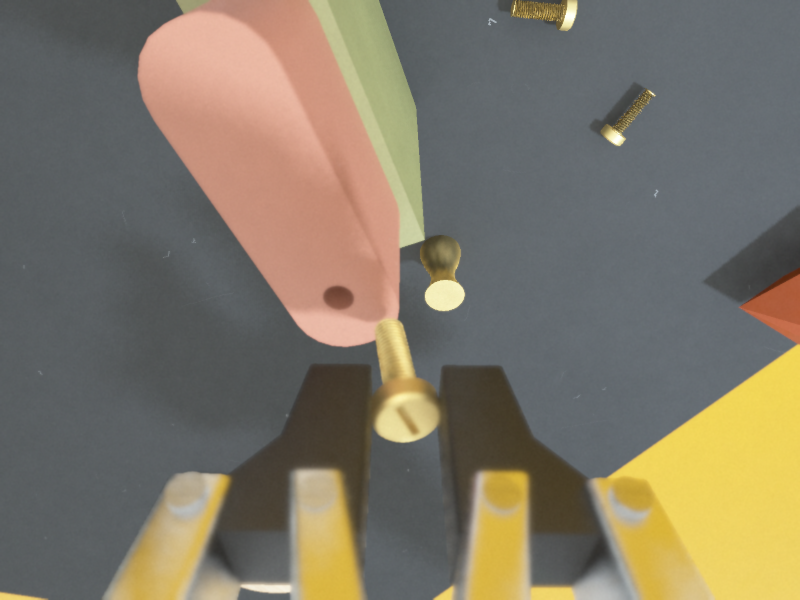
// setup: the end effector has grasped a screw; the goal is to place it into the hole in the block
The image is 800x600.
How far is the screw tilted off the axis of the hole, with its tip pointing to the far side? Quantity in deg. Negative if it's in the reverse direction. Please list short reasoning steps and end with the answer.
Tip at (388, 329)
20 mm back along its center line: (404, 402)
If it were straight, that would be at (386, 409)
The difference has a component of 6.9 px to the near side
At about 3.77 px/mm, that's 6.9 / 3.77 = 1.8 mm
Its back end leans asin(1.8 / 20) = 5° that way, so its tip points to the far side
=> 5
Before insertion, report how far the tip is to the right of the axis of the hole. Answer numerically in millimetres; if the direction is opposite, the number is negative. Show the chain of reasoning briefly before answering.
Tip at (388, 329), hole at (338, 297)
Gap along the axis ≈ 4.3 mm
Pushed straight in, it lands at (389, 315)
Its miss has a component of 52.1 px right
Scale that way ≈ 4.88 px/mm
Offset = 52.1 / 4.88 = 10.7 mm
=> 10.7
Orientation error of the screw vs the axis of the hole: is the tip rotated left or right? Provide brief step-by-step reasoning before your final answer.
Tip at (388, 329)
20 mm back along its center line: (404, 402)
If it were straight, that would be at (386, 409)
The difference has a component of 16.8 px right
At about 5.9 px/mm, that's 16.8 / 5.9 = 2.8 mm
Its back end leans asin(2.8 / 20) = 8° that way, so its tip points left
=> left
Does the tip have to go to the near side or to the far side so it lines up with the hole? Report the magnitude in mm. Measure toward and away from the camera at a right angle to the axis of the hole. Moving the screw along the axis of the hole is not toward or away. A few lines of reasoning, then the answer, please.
Tip at (388, 329), hole at (338, 297)
Gap along the axis ≈ 4.3 mm
Pushed straight in, it lands at (389, 315)
Its miss has a component of 12.5 px to the far side
Scale that way ≈ 3.72 px/mm
Offset = 12.5 / 3.72 = 3.4 mm
=> near side, 3.4 mm
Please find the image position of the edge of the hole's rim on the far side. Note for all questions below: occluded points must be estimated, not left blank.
(338, 309)
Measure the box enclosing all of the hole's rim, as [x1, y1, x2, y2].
[323, 285, 354, 309]
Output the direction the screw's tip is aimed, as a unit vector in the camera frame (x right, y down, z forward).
[-0.14, -0.59, 0.80]
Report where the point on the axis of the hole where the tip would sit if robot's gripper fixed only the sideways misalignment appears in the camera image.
(336, 311)
